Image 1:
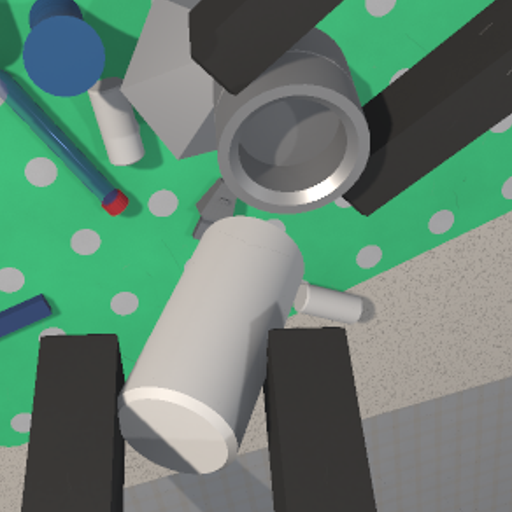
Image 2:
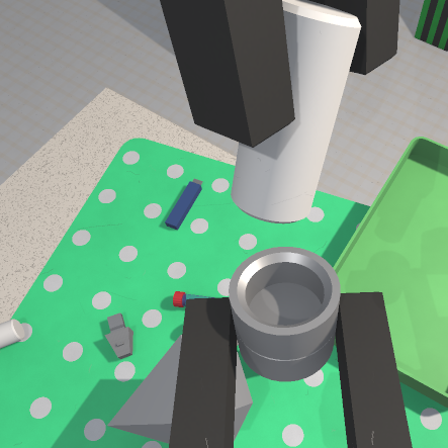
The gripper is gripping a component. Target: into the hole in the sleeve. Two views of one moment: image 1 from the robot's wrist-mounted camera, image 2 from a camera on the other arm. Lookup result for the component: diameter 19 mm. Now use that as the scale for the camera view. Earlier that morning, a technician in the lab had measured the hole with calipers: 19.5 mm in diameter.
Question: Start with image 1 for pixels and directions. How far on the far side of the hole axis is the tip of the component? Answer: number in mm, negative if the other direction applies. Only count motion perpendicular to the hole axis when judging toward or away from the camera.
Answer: +9.9
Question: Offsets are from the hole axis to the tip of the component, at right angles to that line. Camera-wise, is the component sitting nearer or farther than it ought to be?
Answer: farther
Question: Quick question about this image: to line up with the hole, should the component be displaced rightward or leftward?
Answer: It should be displaced rightward.
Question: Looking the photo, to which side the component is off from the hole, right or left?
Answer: Left
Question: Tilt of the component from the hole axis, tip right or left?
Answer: right
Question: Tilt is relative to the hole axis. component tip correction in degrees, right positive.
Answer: -20
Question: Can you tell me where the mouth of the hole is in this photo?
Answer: [293, 153]
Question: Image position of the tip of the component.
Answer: [253, 255]
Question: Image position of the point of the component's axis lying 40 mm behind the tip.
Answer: [174, 431]
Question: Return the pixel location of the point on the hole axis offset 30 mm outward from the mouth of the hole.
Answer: [315, 264]
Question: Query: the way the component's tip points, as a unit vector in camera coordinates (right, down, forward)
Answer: [0.32, -0.68, 0.66]
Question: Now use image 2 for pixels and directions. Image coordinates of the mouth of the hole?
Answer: [284, 287]
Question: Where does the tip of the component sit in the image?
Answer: [270, 205]
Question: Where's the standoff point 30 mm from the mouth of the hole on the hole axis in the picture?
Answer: [281, 191]
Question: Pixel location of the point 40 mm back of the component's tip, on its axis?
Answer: [311, 12]
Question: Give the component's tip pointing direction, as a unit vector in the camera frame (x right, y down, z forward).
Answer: [-0.22, 0.78, 0.59]
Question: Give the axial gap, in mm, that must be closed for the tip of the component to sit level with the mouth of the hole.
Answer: 14.3 mm
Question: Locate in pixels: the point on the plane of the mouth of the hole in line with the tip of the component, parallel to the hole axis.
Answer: [272, 246]
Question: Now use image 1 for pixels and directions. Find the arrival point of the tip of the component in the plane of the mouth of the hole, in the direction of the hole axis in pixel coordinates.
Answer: [247, 206]
